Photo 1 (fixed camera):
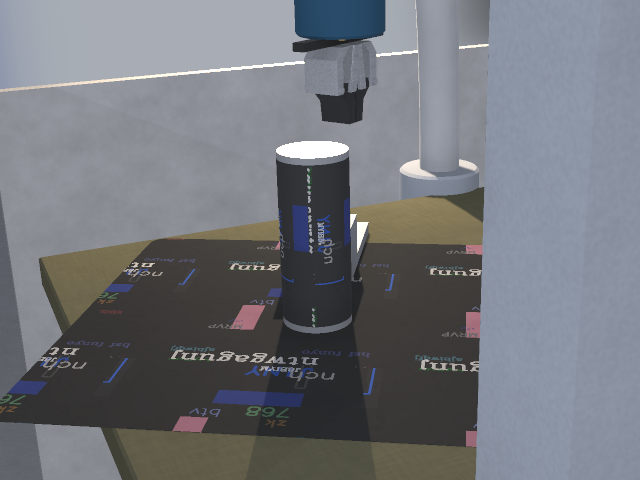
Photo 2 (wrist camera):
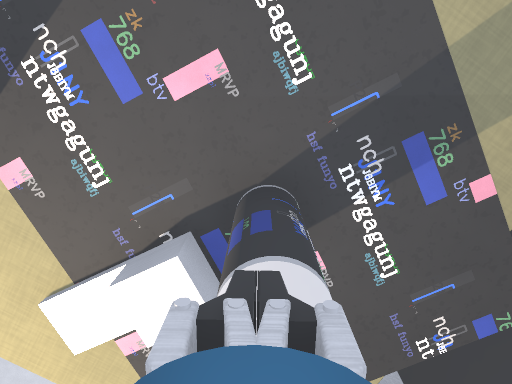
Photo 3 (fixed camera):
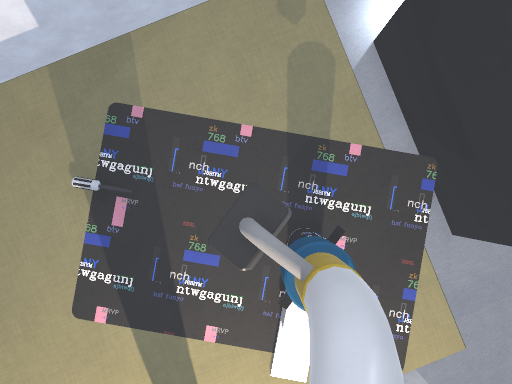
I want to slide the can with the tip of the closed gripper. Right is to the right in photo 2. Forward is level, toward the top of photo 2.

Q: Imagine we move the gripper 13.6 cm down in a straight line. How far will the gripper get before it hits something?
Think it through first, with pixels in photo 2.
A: Path of the gripper's tip: (256, 300) to (258, 197)
Height above the table: 15.6 cm to 2.0 cm
After 2.2 cm, a finger hits the can at (257, 295).
Answer: About 2.2 cm
